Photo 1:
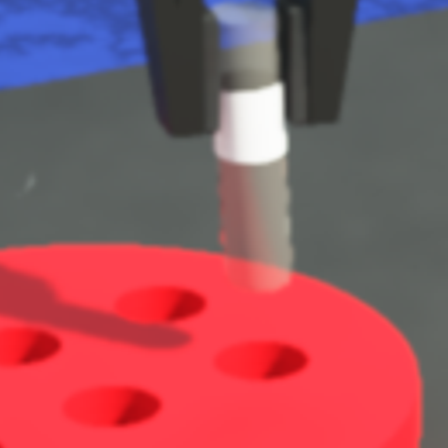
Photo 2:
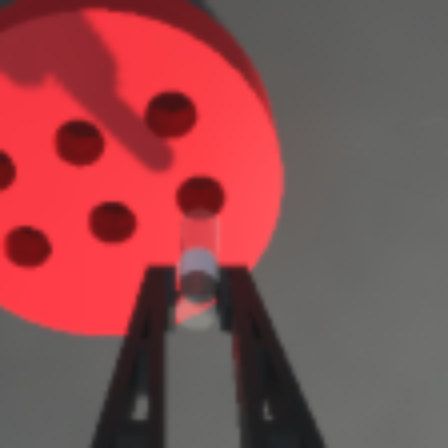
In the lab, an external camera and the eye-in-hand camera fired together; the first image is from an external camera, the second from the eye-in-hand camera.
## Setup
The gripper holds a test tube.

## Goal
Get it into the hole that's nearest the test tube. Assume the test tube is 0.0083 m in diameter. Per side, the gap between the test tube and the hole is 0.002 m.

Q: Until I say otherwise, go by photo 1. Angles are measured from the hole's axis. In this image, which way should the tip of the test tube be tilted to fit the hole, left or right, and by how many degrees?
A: Left, 2 degrees
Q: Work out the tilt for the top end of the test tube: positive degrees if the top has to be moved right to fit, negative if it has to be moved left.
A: +2°
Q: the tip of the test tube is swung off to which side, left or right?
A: right
